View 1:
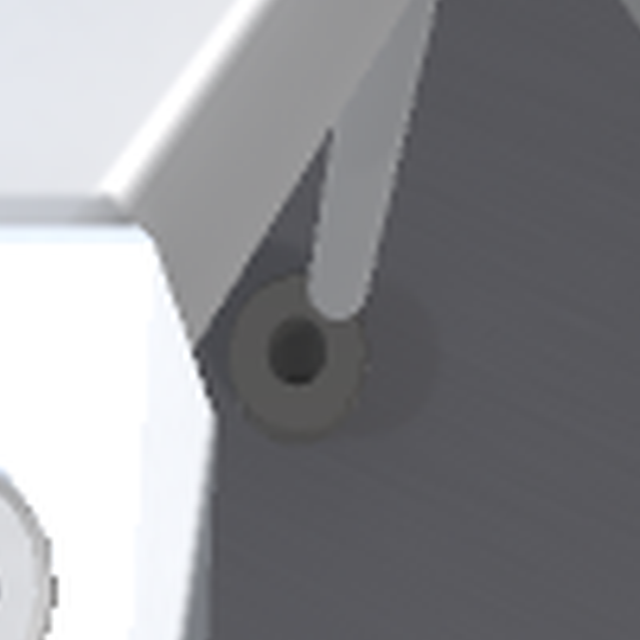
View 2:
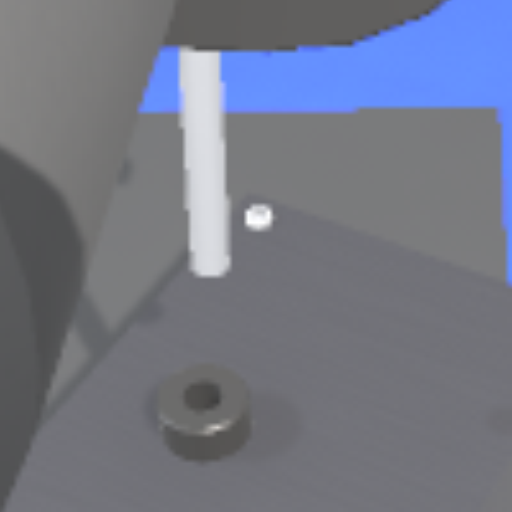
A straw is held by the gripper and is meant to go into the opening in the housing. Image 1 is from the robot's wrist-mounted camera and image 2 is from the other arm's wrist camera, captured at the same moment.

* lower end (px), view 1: [337, 286]
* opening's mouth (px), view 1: [297, 350]
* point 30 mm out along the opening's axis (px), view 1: [292, 284]
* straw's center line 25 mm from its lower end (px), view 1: [353, 207]
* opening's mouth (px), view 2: [202, 396]
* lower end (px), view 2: [210, 264]
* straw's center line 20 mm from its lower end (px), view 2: [204, 156]
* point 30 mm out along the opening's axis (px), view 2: [181, 257]
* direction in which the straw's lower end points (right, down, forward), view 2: [-0.03, 0.73, 0.69]
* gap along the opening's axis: 0.0287 m
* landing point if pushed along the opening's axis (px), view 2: [228, 397]
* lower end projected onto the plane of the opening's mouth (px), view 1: [337, 350]
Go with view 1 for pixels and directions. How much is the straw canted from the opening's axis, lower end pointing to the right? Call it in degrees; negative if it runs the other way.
-2.9
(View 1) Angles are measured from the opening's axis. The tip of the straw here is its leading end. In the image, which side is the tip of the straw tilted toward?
Left
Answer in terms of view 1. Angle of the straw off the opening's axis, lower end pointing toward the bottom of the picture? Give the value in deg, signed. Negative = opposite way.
2.0
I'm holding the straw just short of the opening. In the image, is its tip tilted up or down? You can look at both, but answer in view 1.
Down
